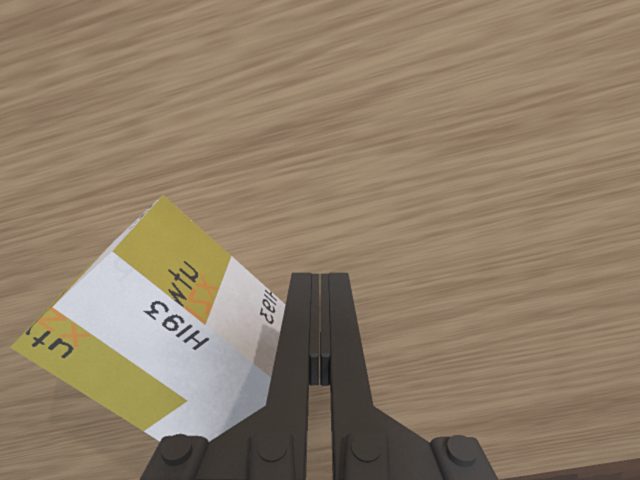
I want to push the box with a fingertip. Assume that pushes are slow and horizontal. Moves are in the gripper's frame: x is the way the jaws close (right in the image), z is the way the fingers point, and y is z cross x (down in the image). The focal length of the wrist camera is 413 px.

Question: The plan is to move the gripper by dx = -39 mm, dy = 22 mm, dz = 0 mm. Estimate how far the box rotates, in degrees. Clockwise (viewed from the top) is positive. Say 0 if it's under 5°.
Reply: 0

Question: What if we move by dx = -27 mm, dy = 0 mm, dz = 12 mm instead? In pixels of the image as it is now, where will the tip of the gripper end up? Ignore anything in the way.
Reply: (233, 264)

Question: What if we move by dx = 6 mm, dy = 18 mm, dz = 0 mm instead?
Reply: (338, 335)

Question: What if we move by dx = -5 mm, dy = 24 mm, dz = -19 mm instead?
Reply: (302, 400)

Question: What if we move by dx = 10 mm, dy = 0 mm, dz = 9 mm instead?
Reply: (352, 270)

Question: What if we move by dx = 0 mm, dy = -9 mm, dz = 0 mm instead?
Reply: (320, 260)

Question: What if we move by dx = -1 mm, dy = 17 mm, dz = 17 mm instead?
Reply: (316, 299)
